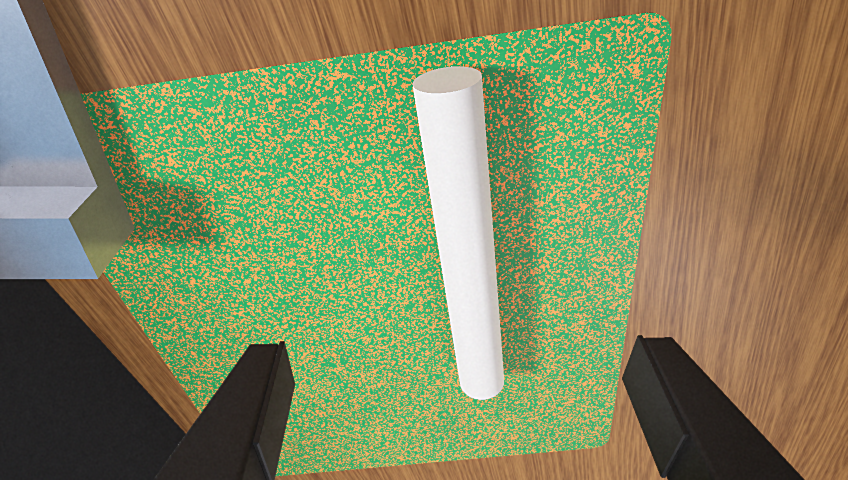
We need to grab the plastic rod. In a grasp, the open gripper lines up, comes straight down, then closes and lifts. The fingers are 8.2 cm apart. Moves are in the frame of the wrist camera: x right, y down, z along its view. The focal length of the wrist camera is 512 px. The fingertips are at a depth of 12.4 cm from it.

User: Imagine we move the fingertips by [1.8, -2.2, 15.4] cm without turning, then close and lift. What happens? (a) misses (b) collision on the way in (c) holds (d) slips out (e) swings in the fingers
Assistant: c

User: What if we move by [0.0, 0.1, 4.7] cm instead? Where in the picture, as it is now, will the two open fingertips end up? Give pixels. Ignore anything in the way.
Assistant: [327, 332] and [572, 328]

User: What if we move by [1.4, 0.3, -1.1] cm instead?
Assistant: [340, 388] and [713, 381]

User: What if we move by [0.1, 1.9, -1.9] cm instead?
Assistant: [270, 476] and [670, 468]

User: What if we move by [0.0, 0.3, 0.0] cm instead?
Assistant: [290, 374] and [628, 368]
